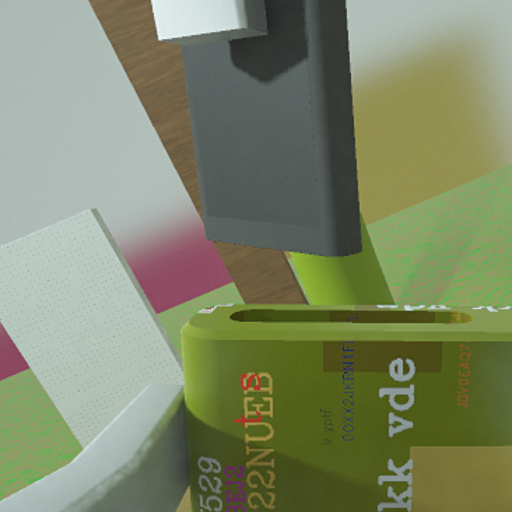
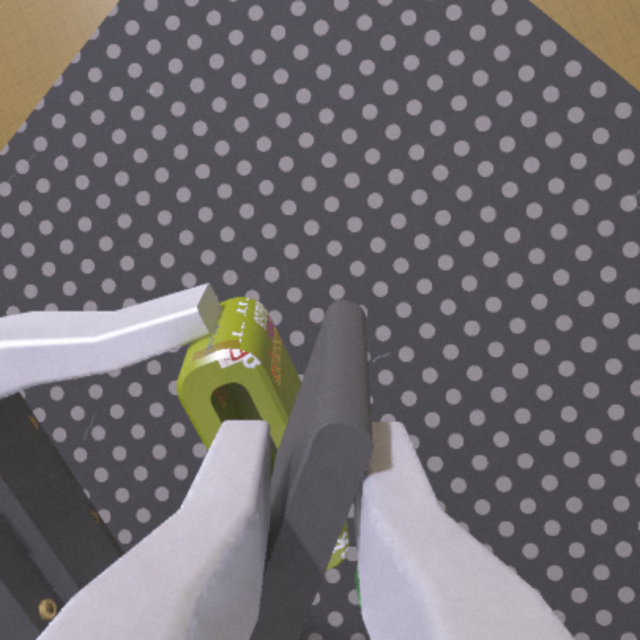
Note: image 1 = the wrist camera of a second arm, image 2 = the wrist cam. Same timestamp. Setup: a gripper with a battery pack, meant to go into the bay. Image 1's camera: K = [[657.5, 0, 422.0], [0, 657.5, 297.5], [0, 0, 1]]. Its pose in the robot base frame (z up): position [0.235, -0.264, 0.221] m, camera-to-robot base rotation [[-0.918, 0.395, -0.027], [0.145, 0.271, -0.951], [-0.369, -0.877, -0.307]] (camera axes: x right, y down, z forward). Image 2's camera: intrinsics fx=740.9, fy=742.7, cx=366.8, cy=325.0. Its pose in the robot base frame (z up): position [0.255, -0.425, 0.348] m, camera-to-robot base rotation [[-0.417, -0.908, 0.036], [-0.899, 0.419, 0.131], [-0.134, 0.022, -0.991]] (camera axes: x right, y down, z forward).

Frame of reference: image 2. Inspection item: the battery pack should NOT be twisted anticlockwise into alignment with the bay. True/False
False
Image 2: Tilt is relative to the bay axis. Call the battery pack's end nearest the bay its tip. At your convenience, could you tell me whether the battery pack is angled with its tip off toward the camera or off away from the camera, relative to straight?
Away
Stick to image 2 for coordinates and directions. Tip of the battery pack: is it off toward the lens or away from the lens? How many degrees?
Away from the lens, 2°
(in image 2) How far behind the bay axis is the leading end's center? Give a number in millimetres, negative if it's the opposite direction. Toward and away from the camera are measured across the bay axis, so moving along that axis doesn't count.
-22
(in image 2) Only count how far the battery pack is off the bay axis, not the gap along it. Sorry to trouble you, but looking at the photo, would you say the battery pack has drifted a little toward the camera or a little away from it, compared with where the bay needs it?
toward
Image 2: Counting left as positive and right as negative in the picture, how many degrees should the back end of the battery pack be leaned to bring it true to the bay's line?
-4°
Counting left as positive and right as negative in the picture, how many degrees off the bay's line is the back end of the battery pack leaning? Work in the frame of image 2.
4°
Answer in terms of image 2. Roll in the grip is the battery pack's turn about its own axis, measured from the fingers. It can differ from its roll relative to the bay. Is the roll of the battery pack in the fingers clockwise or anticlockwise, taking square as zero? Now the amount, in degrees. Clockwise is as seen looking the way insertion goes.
Clockwise, 17 degrees
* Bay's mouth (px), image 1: [353, 316]
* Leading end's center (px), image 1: [278, 244]
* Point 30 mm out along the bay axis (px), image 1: [353, 131]
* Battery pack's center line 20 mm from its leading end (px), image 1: [268, 136]
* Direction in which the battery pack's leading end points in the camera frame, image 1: [0.04, 0.96, 0.27]
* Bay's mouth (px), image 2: [262, 459]
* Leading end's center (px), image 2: [319, 390]
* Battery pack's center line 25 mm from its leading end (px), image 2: [313, 450]
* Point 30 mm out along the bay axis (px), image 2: [255, 546]
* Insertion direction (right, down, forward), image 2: [-0.09, -0.36, 0.93]
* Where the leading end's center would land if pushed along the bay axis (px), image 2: [317, 371]
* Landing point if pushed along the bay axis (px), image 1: [279, 290]
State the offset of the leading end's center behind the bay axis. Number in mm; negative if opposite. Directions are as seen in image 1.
21
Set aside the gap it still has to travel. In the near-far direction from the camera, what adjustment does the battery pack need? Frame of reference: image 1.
Move it nearer the camera.
